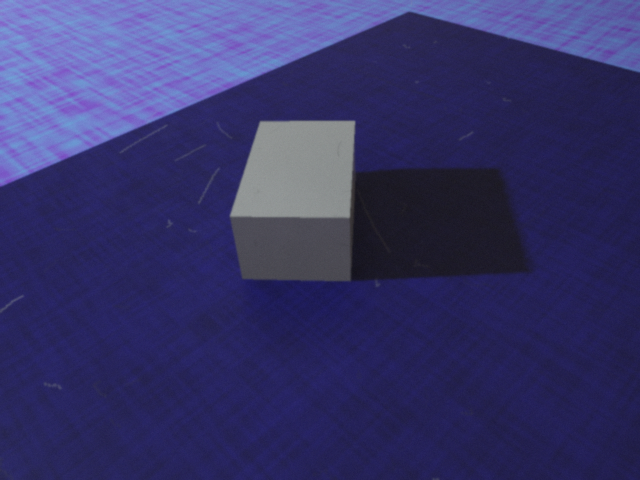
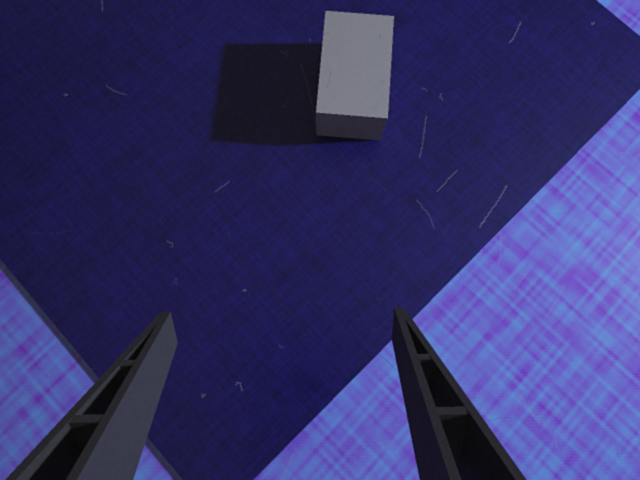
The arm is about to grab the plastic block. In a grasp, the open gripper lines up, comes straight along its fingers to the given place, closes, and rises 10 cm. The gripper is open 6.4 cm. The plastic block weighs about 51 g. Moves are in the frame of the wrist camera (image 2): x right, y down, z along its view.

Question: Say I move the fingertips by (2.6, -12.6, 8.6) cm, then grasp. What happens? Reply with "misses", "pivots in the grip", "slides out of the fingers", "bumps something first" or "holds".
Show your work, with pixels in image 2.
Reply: Open fingertips: (287, 36) and (417, 34)
Their height above the table: 3.8 cm
Way in: clear.
Between the pads: nothing. They close 1.0 cm short of it.
Answer: misses

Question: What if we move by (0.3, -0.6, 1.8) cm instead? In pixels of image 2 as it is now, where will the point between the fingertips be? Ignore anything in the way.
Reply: (296, 297)

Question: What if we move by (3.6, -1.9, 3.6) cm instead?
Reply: (388, 255)
